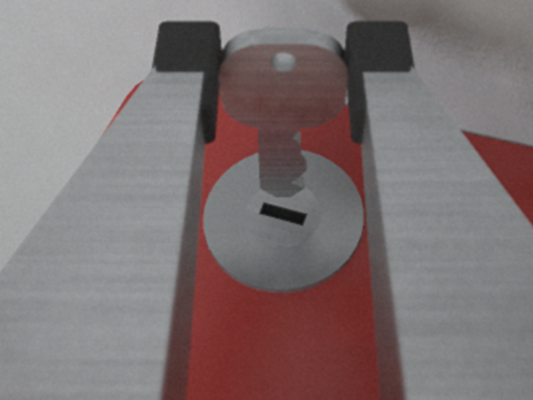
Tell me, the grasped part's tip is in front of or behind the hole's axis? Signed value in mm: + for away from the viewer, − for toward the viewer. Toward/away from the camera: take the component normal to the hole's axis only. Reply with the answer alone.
0.8

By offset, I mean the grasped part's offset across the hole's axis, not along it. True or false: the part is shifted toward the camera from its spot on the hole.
False

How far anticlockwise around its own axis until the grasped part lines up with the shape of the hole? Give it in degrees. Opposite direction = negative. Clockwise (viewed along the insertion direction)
-19

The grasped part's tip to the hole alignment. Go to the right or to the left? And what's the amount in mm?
0.4 mm left

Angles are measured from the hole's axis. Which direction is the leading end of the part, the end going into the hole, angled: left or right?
left

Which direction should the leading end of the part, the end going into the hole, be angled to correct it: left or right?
right

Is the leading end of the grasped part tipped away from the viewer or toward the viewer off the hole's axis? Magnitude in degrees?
1 degree toward

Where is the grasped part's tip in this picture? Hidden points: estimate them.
[283, 192]

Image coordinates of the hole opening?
[283, 213]

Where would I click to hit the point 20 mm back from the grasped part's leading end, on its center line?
[283, 124]

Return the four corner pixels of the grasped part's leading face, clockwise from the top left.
[276, 186], [290, 186], [290, 197], [276, 197]

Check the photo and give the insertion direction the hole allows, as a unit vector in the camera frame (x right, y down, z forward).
[0.05, 0.68, 0.73]

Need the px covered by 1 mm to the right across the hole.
5.2

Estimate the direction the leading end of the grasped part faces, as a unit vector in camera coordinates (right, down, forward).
[0.00, 0.70, 0.71]

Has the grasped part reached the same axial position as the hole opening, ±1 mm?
no

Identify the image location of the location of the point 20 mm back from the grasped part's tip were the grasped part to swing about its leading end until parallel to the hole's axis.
[277, 126]

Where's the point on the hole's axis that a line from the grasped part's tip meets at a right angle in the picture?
[281, 196]

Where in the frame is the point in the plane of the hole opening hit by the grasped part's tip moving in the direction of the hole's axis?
[284, 210]

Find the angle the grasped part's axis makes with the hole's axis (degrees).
3
